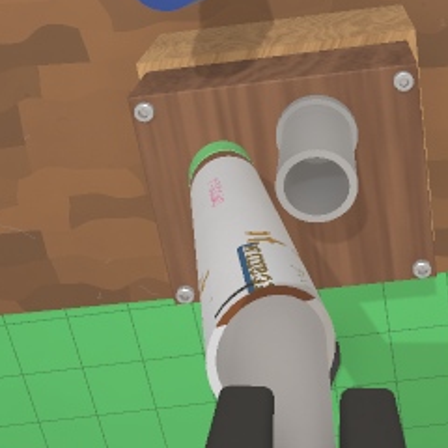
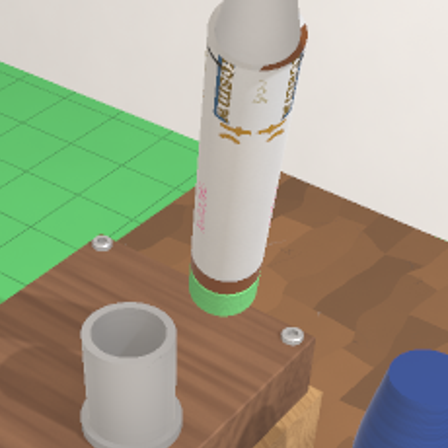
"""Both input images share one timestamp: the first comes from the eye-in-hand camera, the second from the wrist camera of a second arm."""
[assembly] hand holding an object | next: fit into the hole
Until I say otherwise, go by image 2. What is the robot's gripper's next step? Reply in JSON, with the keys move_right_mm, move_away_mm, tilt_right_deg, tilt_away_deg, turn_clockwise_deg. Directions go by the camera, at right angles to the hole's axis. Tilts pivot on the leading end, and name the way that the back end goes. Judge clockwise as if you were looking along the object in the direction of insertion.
{"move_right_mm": -24.8, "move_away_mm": -15.0, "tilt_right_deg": -1, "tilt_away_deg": 22, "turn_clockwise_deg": 0}
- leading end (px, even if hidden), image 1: (220, 171)
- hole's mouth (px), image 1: (316, 186)
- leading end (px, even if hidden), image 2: (222, 288)
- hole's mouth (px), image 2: (128, 332)
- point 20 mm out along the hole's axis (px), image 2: (126, 269)
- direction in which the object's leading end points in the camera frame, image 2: [-0.04, 0.34, 0.94]
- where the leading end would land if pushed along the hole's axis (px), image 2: (222, 297)
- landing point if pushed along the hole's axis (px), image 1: (222, 165)
